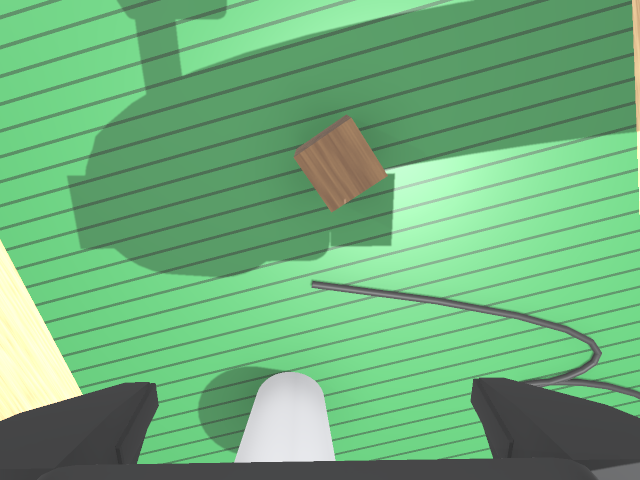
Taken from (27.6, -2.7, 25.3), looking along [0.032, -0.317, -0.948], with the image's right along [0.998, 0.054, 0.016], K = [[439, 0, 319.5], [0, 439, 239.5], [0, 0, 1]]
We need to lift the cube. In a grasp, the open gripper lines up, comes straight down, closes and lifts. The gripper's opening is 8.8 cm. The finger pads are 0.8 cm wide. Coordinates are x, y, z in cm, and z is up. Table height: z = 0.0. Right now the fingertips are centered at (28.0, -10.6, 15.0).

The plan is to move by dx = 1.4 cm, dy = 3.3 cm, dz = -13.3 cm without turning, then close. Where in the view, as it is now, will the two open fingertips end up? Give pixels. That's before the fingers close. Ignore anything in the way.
(261, 185) and (422, 184)

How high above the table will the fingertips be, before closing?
1.7 cm

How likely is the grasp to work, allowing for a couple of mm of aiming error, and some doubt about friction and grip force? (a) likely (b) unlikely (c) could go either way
a

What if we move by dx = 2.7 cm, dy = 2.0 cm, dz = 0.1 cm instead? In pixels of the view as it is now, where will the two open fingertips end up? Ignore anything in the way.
(252, 336) and (584, 332)

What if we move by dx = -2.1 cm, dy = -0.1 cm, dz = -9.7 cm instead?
(180, 264) and (360, 262)

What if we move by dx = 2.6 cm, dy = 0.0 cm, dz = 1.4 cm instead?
(243, 432) and (590, 427)

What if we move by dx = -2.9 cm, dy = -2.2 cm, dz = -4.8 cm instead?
(127, 358) and (349, 355)

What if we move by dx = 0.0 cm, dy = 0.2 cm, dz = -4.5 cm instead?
(197, 311) and (431, 308)

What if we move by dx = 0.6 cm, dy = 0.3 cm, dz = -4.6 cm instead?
(215, 308) and (447, 306)

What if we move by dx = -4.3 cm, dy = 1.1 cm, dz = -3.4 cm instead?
(62, 297) and (319, 294)
